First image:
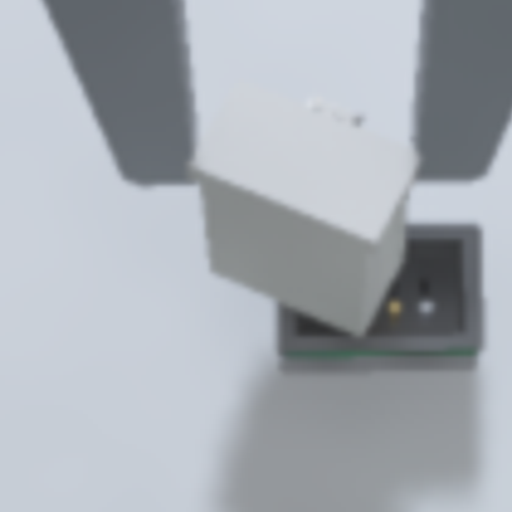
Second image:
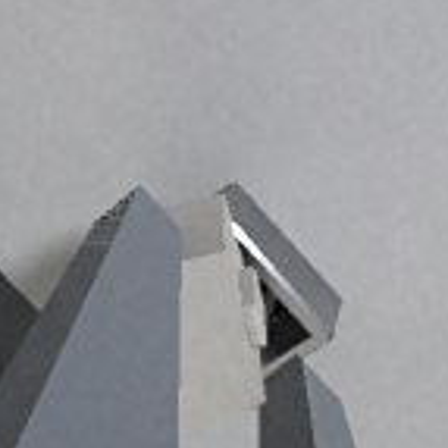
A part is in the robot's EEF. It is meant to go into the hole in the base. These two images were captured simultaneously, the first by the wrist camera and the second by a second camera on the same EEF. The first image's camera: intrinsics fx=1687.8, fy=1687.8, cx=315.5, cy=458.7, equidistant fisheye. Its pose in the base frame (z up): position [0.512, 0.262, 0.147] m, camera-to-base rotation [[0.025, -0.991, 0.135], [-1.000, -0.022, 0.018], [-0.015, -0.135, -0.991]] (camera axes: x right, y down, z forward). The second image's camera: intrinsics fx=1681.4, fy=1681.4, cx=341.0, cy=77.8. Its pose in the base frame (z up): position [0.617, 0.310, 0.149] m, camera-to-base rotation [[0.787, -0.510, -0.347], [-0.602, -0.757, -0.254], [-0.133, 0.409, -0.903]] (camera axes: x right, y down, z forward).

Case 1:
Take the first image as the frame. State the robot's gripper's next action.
Swing the part's rear end 14 deg toward the bottom of the picture, pivoting on its leading end. Twist it 26 deg anticlockwise, as seen from its rear end. Shift the part 5.7 mm to the right and 1.2 mm toward the bottom of the picture. Then push it straight in.

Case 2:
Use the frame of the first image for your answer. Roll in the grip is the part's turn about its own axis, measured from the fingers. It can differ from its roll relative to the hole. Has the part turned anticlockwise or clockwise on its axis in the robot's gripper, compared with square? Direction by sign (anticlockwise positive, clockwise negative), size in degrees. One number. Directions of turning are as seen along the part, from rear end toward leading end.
-26
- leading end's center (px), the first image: x=306, y=267
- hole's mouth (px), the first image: x=379, y=287
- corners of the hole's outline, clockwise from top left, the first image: x=294, y=240, x=462, y=238, x=465, y=335, x=295, y=337
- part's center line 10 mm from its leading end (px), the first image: x=305, y=202
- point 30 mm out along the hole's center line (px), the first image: x=390, y=173
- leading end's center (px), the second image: x=201, y=266
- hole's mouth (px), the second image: x=235, y=306
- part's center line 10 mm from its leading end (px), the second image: x=200, y=311
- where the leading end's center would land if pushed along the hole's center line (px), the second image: x=205, y=256
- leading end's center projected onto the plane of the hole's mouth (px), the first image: x=307, y=273

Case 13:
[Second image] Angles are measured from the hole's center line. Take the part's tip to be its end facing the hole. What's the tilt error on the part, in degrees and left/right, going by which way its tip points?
8° left

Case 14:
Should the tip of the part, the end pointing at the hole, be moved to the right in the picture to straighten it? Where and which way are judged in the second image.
Yes
